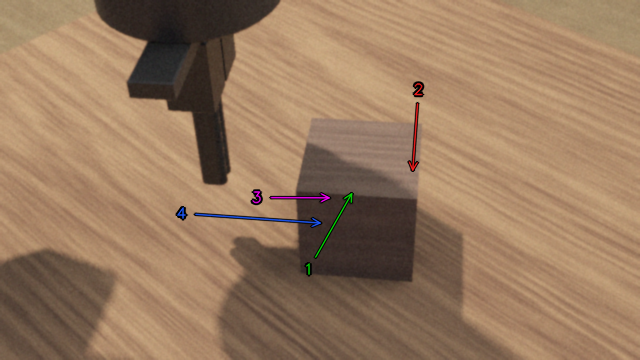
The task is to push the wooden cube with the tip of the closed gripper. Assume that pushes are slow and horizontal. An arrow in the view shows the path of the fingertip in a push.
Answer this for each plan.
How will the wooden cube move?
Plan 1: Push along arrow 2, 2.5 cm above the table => It slides, and turns clockwise by about 20° (seen from above).
